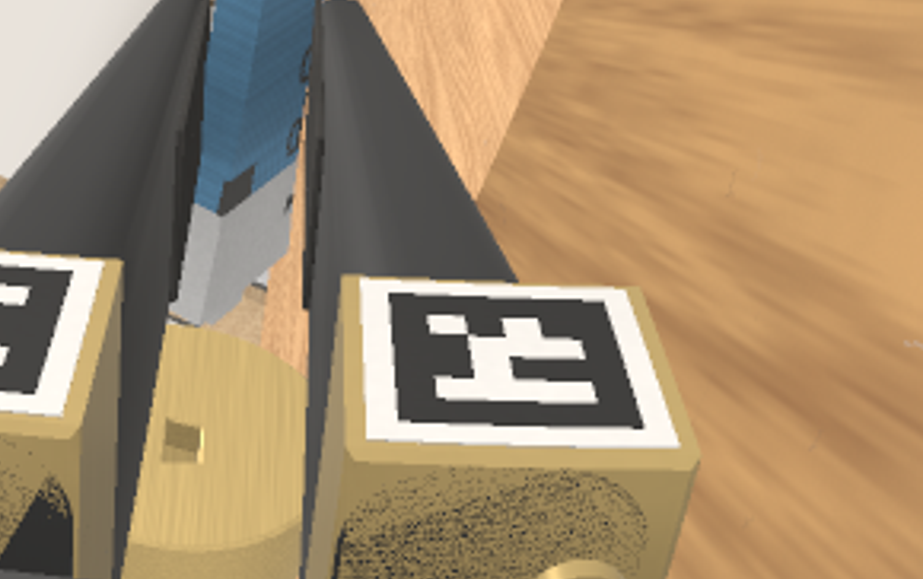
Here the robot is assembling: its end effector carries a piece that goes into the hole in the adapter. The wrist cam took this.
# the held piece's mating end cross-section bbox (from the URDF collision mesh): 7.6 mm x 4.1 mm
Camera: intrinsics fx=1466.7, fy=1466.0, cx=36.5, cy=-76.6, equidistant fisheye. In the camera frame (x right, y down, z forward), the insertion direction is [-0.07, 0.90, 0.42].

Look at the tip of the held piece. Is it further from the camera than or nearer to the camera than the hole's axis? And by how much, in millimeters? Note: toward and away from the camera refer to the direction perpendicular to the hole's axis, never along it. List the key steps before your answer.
Tip at (213, 306), hole at (183, 441)
Gap along the axis ≈ 28.3 mm
Pushed straight in, it lands at (182, 467)
Its miss has a component of 25.2 px nearer to the camera
Scale that way ≈ 5.21 px/mm
Offset = 25.2 / 5.21 = 4.8 mm
=> nearer, 4.8 mm
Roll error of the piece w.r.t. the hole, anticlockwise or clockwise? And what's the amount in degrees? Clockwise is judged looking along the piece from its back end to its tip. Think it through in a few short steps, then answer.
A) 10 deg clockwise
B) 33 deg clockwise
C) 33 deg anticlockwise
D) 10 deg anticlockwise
Across its tip, its midline runs from (199, 299) to (226, 314)
Matched to the hole, that would run from (196, 304) to (229, 308)
So it's rolled about 33° clockwise
=> B
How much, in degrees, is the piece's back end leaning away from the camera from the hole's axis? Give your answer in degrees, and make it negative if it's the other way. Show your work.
If it were straight, the piece would be seen about 51° from end-on
It's seen about 50° from end-on
Its back end leans 51 - 50 = 1° nearer to the camera, so its tip points further from the camera
=> -1
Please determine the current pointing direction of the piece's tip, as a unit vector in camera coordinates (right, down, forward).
[-0.08, 0.89, 0.44]
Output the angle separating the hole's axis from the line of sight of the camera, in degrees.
45 deg
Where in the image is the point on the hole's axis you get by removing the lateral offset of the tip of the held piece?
(213, 281)
